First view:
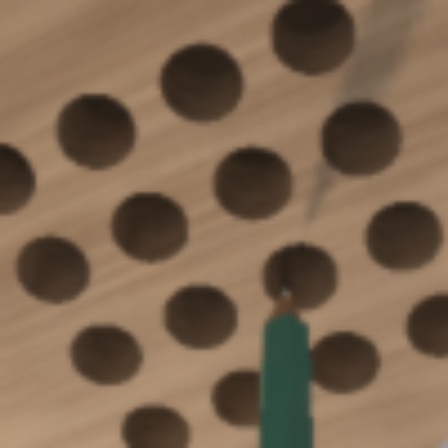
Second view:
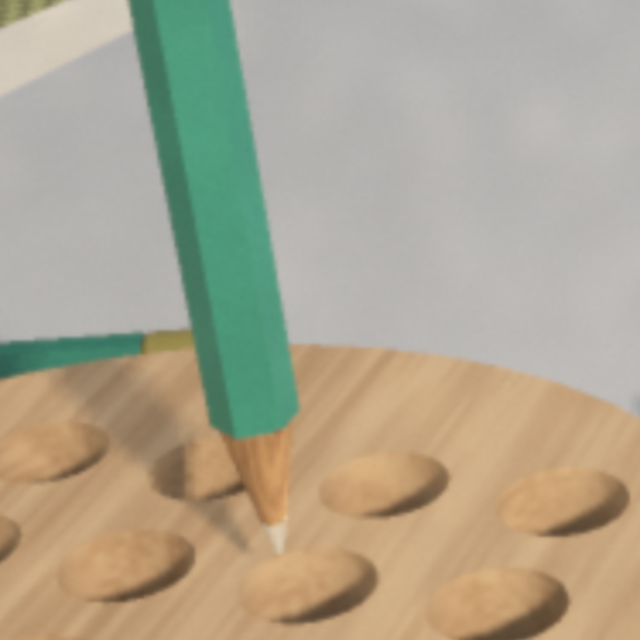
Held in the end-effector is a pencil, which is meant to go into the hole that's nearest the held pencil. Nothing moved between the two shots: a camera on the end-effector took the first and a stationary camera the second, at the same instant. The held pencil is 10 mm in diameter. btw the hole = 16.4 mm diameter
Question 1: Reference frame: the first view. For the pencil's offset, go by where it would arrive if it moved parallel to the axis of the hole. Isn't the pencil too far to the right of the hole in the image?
No

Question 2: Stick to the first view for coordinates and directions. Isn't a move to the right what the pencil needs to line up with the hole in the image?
Yes

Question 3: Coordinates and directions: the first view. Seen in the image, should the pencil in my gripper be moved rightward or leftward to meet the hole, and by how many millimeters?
Rightward, 3.2 mm
